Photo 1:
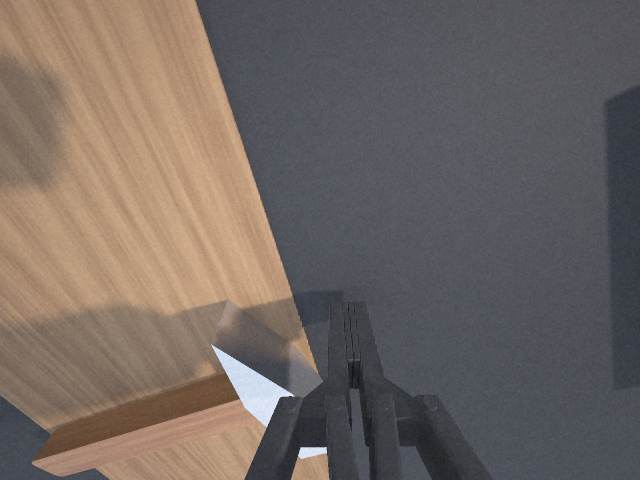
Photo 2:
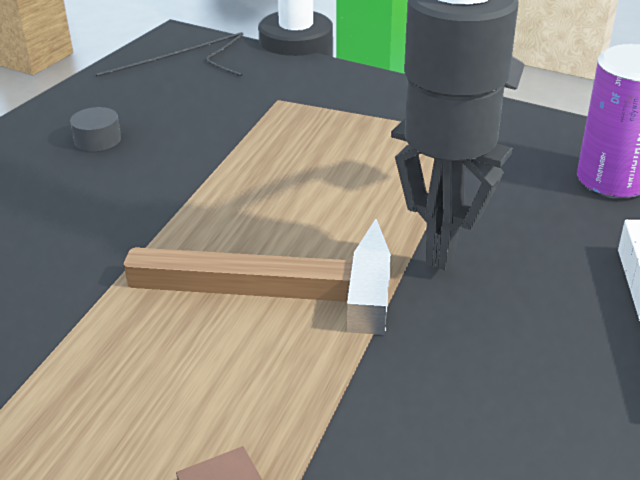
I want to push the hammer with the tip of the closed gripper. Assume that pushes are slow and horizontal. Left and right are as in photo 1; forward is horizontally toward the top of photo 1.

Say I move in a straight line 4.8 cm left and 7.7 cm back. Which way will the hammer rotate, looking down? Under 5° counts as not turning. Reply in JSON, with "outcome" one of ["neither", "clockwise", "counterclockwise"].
{"outcome": "neither"}

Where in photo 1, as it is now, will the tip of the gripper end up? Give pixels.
(264, 405)

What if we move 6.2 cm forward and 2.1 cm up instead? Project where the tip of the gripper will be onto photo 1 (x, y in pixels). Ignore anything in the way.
(361, 224)
